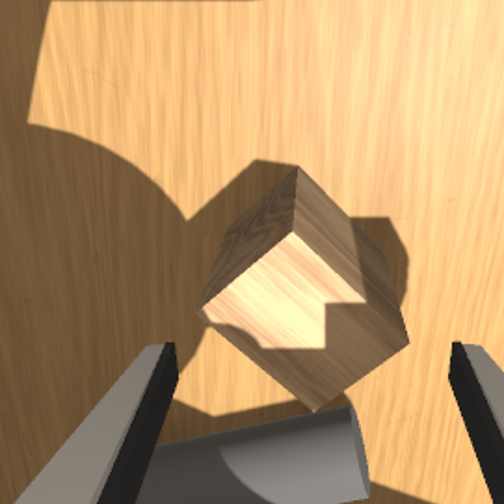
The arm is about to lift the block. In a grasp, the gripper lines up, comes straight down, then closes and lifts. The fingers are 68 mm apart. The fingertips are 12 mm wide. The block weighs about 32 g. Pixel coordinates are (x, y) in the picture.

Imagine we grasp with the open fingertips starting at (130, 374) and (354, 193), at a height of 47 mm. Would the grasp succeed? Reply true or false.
false
